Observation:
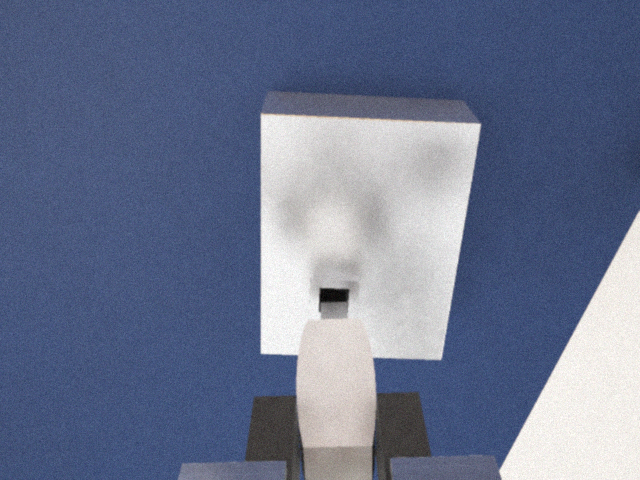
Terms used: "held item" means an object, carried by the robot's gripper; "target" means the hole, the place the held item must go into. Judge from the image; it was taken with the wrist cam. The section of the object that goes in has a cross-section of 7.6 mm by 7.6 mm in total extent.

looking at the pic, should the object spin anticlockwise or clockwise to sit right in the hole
clockwise

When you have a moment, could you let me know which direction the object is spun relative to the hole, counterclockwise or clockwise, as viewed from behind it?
Counterclockwise

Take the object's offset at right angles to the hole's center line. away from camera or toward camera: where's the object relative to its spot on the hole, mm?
away from camera, 2.5 mm
